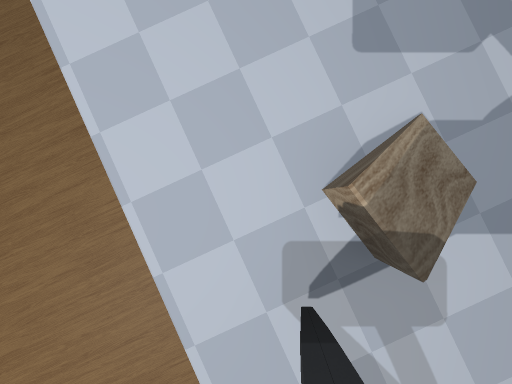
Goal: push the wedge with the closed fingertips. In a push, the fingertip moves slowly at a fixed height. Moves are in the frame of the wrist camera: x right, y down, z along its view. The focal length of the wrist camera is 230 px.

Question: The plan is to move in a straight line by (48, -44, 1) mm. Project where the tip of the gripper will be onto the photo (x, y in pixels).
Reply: (395, 228)

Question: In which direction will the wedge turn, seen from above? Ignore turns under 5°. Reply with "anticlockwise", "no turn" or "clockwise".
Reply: anticlockwise

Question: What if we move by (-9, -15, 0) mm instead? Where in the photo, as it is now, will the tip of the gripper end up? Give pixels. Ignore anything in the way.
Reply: (288, 282)
